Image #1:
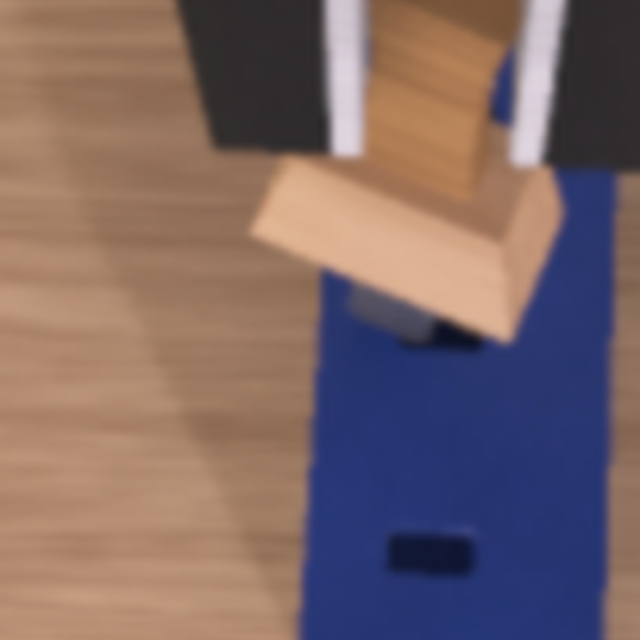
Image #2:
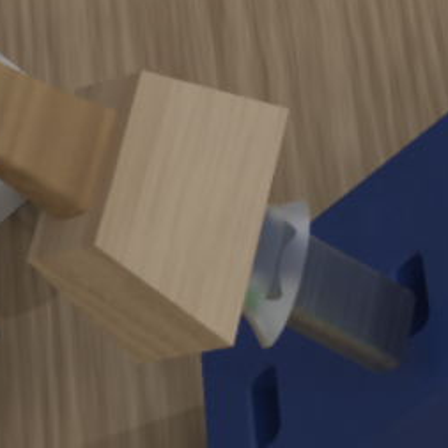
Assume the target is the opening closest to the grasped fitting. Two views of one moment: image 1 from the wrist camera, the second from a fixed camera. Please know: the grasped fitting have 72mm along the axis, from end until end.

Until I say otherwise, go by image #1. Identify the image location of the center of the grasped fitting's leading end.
x=392, y=312
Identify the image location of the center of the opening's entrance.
x=442, y=328
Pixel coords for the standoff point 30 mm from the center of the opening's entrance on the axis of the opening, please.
x=452, y=183
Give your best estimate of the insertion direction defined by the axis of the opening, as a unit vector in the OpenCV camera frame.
[-0.02, 0.22, 0.98]
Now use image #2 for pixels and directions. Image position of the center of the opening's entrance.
x=409, y=294
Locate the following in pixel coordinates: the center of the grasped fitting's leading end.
x=395, y=332
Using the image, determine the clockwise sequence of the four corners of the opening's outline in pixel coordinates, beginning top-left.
x=391, y=269, x=418, y=248, x=428, y=321, x=400, y=342
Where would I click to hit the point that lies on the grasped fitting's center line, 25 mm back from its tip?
x=227, y=242
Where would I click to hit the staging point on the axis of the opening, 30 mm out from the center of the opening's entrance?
x=180, y=218
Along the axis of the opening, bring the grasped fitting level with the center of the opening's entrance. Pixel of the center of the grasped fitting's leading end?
x=412, y=338
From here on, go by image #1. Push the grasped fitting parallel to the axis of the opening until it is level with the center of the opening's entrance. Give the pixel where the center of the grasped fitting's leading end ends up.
x=392, y=322
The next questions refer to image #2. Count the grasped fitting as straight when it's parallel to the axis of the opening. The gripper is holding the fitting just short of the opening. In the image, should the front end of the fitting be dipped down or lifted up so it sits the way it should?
up
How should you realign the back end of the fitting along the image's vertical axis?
Tilt it down
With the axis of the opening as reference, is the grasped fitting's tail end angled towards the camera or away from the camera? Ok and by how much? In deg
5° towards
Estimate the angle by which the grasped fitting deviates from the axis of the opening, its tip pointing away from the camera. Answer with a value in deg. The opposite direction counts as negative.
+5
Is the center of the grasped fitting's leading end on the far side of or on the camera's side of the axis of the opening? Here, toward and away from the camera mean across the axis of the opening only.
camera's side
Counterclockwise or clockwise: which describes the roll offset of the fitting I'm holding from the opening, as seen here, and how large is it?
Clockwise, 19°.
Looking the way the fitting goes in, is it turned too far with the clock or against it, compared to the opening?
With it
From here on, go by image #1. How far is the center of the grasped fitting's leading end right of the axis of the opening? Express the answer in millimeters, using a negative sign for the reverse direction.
-5
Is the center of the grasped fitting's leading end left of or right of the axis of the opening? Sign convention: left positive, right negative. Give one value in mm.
+5
